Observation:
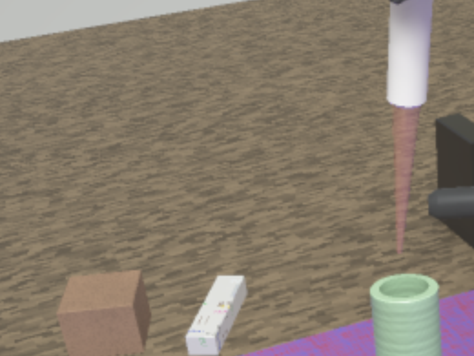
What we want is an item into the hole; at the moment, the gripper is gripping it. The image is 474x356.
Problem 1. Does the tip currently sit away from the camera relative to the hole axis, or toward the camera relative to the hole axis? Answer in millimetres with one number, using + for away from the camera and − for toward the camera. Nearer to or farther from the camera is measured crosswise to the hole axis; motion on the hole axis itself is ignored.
-0.7
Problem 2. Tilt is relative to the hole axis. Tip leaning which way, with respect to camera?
Away from the camera.
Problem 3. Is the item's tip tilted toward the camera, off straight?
No.
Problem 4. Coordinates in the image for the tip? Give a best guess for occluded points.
(399,252)
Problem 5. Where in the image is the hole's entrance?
(404,287)
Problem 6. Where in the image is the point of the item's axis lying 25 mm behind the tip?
(403,167)
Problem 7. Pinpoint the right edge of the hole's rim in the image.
(428,285)
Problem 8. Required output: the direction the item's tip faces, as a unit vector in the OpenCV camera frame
[-0.04, 0.79, 0.62]
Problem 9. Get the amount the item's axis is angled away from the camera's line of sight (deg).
58
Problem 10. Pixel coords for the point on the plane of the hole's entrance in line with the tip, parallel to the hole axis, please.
(401,288)
